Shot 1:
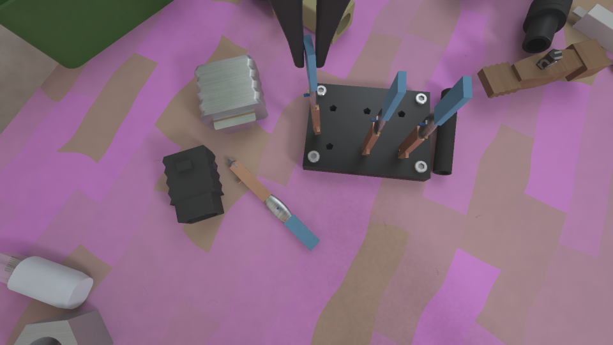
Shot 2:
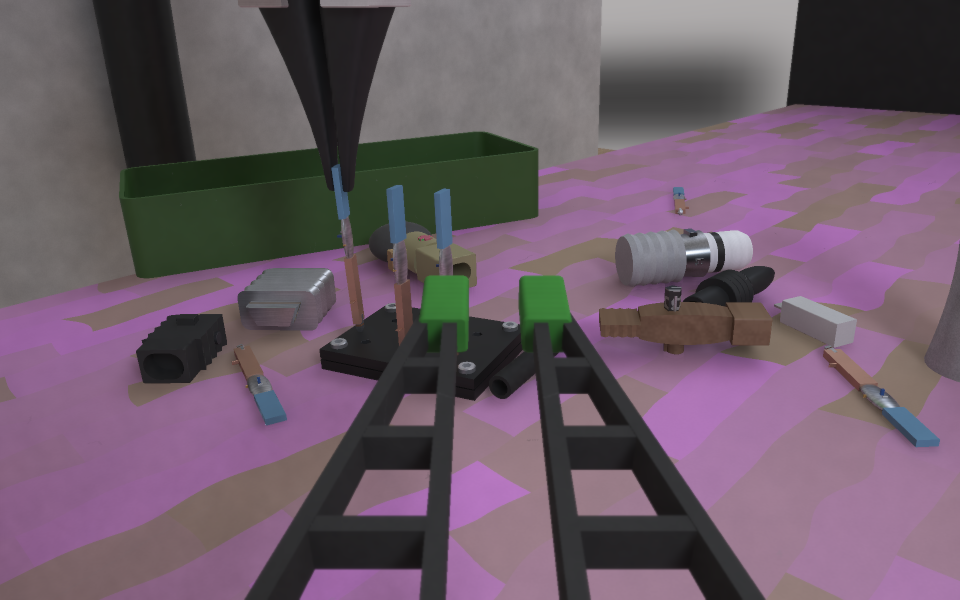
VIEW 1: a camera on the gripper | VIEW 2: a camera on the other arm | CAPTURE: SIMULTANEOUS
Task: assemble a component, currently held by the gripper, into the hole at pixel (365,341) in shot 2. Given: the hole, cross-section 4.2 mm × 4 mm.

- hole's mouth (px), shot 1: (329, 146)
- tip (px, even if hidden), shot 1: (317, 132)
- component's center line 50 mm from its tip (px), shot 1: (312, 80)
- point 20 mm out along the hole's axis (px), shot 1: (331, 132)
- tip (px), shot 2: (360, 331)
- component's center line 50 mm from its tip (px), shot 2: (343, 213)
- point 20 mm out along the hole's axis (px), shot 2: (361, 295)
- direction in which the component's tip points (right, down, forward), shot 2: [0.07, 0.93, 0.37]
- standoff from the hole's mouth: 0.2 mm
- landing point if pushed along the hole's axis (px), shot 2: (360, 331)
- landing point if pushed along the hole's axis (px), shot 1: (317, 132)
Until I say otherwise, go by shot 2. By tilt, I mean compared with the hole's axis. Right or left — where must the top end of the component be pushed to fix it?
It must be pushed to the right.
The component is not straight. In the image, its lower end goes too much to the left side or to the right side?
right
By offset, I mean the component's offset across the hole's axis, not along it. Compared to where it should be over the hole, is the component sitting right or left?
left
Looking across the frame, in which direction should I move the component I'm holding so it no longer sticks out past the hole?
To the right.
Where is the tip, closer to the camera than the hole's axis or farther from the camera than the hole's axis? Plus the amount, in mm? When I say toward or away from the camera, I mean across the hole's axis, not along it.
farther, 10.5 mm
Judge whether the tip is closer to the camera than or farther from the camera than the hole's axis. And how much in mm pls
farther, 10.5 mm
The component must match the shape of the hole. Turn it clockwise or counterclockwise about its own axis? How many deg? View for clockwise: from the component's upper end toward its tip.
Unclear from this view: probably between 25 degrees clockwise and 12 degrees counterclockwise. I'd look again from closer, or from another side.
